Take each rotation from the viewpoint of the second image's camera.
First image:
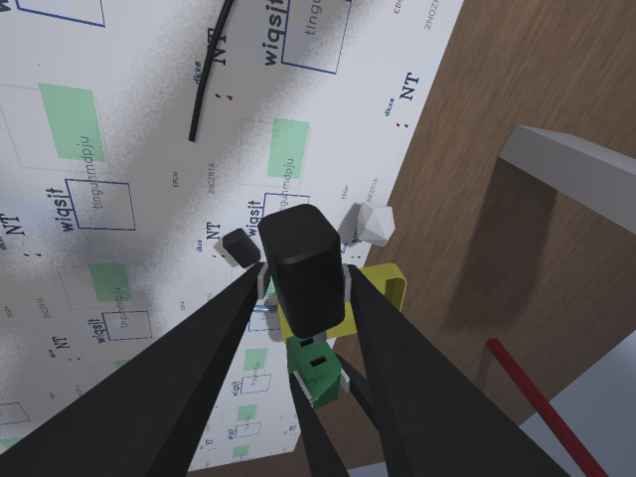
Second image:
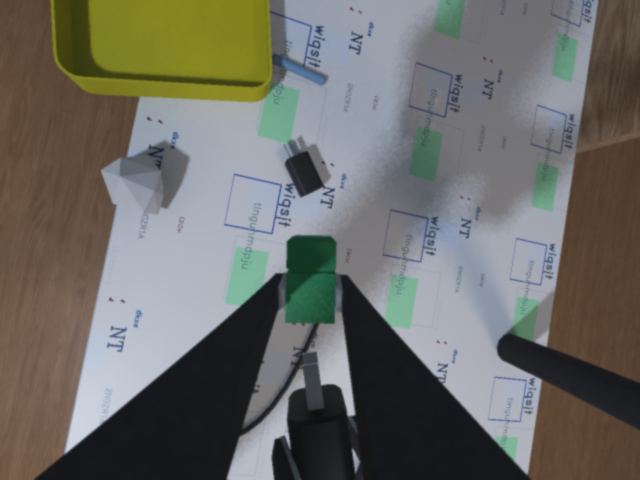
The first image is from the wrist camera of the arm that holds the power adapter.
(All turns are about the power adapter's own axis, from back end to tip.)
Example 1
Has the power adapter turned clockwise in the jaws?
Yes
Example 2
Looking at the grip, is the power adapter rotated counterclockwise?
No
